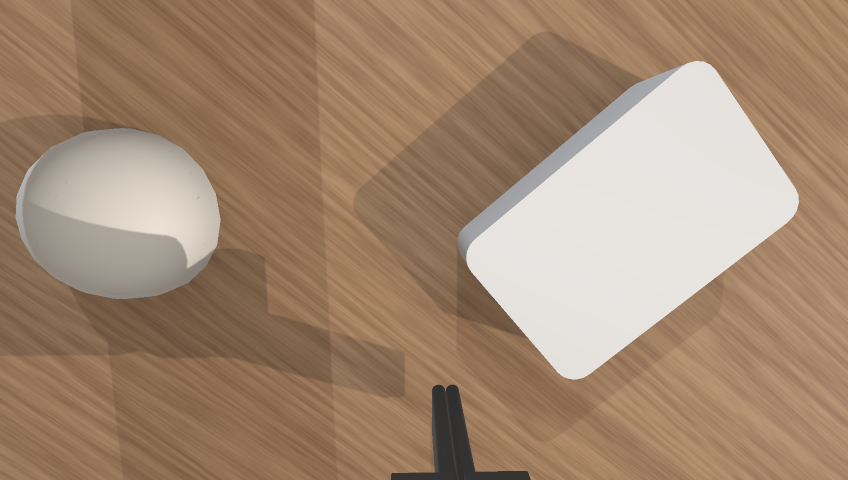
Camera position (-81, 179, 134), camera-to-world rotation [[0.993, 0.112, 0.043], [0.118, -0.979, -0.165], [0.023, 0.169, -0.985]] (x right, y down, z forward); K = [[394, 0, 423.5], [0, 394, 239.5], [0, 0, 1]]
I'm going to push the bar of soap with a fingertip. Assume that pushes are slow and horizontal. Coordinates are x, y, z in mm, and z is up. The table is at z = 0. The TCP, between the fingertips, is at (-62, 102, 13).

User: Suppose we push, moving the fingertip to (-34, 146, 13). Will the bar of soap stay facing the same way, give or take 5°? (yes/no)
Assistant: yes
